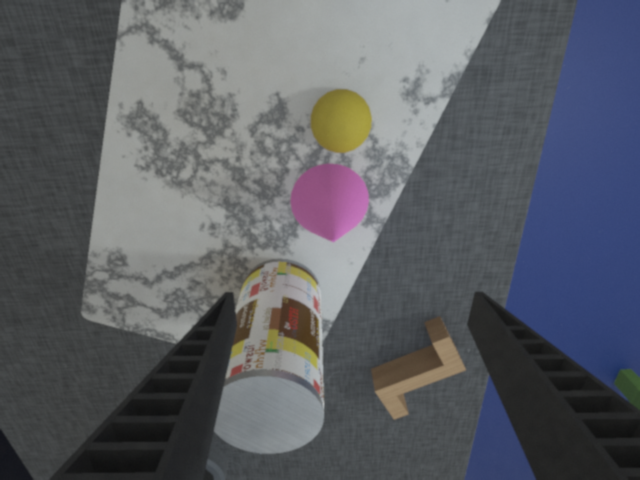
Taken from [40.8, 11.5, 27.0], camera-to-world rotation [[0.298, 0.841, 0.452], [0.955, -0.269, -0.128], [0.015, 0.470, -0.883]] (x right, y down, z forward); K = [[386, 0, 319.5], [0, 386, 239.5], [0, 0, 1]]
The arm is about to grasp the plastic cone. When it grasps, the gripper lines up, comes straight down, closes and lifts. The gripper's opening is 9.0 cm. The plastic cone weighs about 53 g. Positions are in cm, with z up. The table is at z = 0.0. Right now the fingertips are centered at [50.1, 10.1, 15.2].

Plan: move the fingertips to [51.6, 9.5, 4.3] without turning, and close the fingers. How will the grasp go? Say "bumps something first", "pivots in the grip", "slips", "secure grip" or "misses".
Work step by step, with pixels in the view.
Open fingertips: [265, 222] and [404, 223]
Their height above the table: 4.3 cm
Way in: clear.
The fingers overlap it by 2.0 cm from their tips.
Width at the pads: 1.9 cm
Once gripped, the pads press on it about 25° from head-on.
Weight: about 53 g
Center of mass: [330, 210], 0.2 cm horizontally from the middle of where it's gripped
The pads can hold that.
Answer: secure grip

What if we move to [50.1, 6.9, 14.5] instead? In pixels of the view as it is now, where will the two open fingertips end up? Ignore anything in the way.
[166, 317] and [386, 316]

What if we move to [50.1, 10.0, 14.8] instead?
[233, 304] and [463, 303]
